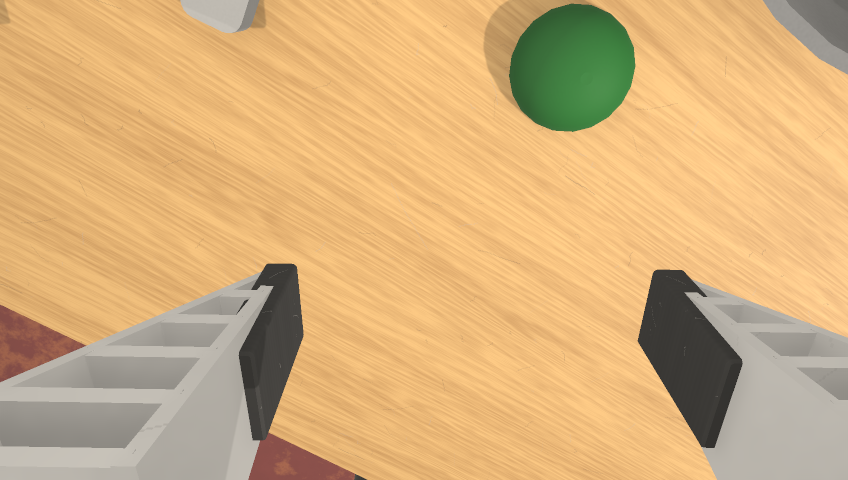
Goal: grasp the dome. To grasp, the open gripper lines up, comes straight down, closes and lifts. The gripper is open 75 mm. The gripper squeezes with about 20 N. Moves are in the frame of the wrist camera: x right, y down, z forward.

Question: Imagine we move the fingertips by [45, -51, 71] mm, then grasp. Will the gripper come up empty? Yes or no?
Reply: Yes

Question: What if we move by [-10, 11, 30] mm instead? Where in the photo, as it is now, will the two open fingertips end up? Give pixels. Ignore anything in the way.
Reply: [288, 329] and [560, 333]

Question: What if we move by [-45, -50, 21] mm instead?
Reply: [146, 100] and [436, 105]

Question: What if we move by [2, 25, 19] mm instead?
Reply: [324, 391] and [619, 396]

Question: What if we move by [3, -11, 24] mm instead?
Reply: [334, 247] and [617, 252]
